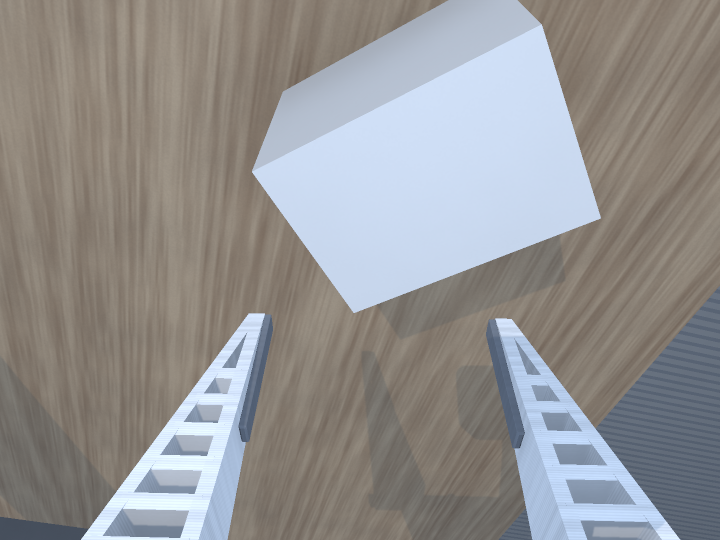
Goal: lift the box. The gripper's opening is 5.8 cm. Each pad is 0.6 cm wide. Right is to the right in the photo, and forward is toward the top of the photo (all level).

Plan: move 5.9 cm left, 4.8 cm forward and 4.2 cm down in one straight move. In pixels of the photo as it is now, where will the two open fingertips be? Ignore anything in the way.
(67, 88) and (274, 91)

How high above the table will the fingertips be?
4.7 cm

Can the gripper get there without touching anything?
No

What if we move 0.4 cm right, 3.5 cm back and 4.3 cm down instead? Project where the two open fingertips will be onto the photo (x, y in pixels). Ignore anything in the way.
(309, 309) and (464, 312)

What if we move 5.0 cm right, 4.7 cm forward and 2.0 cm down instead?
(467, 128) and (705, 132)
